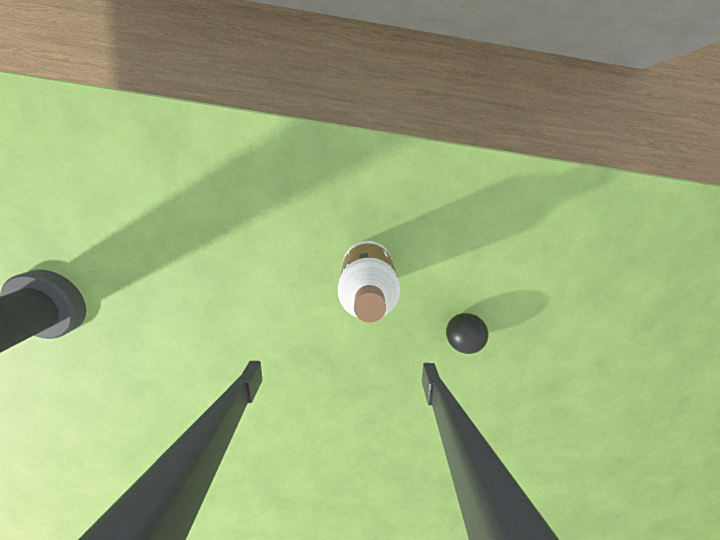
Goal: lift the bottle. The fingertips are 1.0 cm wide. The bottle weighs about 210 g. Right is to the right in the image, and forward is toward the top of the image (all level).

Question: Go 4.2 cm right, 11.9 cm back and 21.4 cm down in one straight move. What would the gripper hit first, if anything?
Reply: Nothing
